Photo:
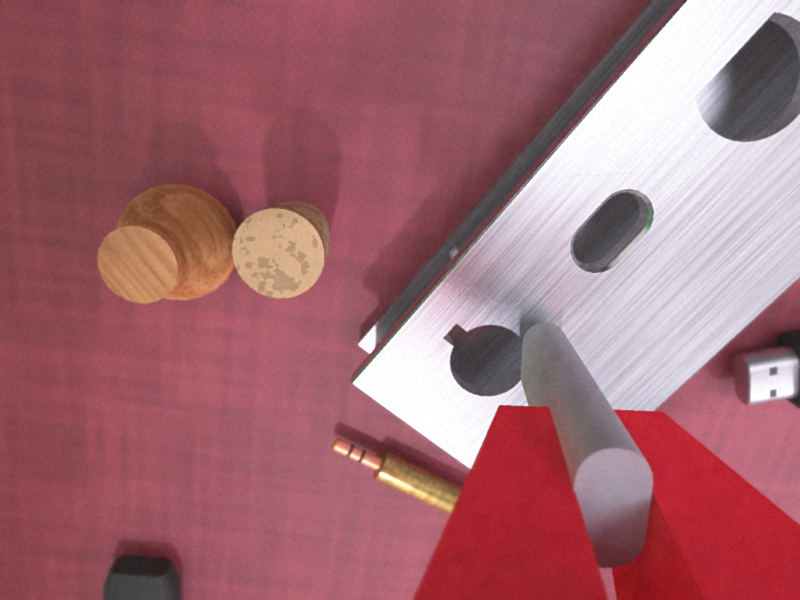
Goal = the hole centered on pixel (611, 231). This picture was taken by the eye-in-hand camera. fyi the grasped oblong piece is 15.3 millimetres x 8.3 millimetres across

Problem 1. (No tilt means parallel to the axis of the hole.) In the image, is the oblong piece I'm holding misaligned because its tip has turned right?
Yes

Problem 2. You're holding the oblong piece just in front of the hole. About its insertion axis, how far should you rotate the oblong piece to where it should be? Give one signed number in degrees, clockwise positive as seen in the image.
+39.2°

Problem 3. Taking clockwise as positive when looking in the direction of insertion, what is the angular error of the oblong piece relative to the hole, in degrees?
-39.2°

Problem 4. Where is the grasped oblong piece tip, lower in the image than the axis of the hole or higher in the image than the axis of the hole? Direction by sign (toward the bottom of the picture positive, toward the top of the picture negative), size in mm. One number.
24

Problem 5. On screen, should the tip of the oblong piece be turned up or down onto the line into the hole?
up

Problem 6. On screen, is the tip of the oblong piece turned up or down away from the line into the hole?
down
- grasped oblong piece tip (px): (543, 359)
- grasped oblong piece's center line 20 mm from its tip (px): (562, 402)
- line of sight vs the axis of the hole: 22.8 degrees
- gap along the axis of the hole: 6 mm
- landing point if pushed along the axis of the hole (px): (536, 348)
